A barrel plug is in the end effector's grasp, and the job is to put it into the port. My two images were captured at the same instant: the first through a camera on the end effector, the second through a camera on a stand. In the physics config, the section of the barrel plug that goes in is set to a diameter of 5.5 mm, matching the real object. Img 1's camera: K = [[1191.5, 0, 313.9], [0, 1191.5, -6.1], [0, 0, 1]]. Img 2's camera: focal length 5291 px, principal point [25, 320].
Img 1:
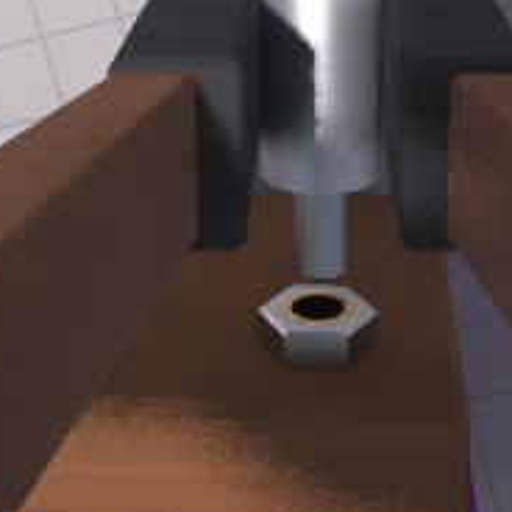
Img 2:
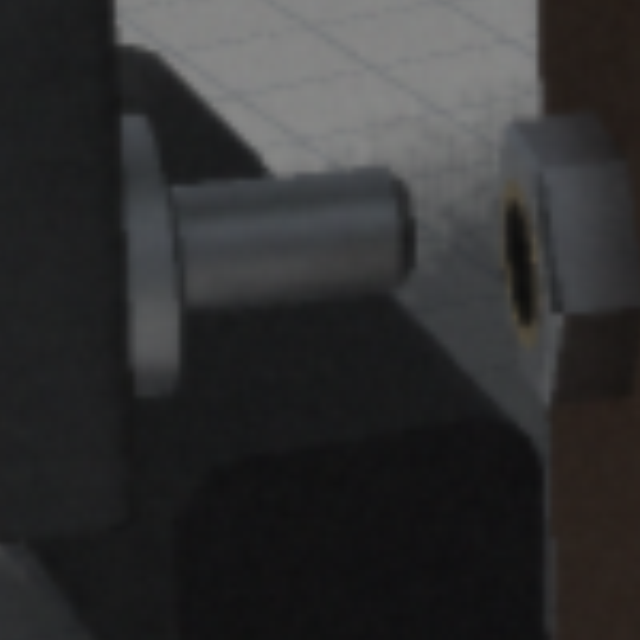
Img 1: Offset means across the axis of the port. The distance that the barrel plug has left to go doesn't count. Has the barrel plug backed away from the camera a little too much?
No
